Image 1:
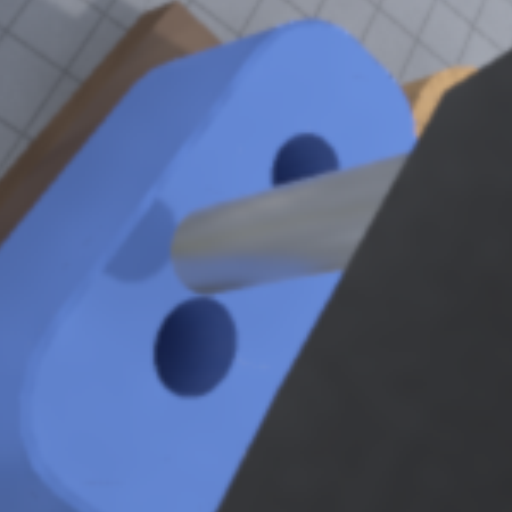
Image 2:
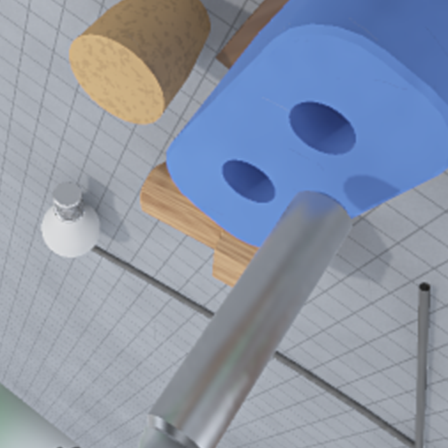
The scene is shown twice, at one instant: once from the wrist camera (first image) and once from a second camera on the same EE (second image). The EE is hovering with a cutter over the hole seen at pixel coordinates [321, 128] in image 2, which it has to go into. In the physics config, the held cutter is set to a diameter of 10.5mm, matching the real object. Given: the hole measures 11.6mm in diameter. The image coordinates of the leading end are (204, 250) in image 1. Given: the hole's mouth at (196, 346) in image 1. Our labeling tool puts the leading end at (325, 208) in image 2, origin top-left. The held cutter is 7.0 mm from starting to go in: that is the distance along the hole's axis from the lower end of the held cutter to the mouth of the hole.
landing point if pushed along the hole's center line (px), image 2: (343, 179)
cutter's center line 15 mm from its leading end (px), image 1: (276, 234)
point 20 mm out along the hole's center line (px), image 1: (286, 343)
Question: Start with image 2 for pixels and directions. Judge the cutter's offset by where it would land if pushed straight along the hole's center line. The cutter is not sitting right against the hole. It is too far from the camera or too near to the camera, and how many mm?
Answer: Too far from the camera, by 8.9 mm.
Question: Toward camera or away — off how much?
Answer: 8.9 mm away from the camera.
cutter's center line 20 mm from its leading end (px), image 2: (265, 301)
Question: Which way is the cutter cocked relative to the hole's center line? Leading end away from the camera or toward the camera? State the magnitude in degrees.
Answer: 3 degrees toward
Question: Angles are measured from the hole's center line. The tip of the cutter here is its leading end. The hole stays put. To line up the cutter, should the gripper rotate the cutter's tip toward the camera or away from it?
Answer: Rotate the tip 3° away from the camera.
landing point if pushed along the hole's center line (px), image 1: (176, 254)
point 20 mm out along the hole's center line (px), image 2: (263, 216)
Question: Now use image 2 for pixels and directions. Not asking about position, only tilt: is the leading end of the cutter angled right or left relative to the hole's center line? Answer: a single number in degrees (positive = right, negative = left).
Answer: 1
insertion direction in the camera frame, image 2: [0.57, -0.68, 0.45]
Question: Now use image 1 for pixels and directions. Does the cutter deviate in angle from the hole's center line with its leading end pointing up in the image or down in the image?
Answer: down
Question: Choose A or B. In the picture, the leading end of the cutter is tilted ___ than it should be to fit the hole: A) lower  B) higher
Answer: A
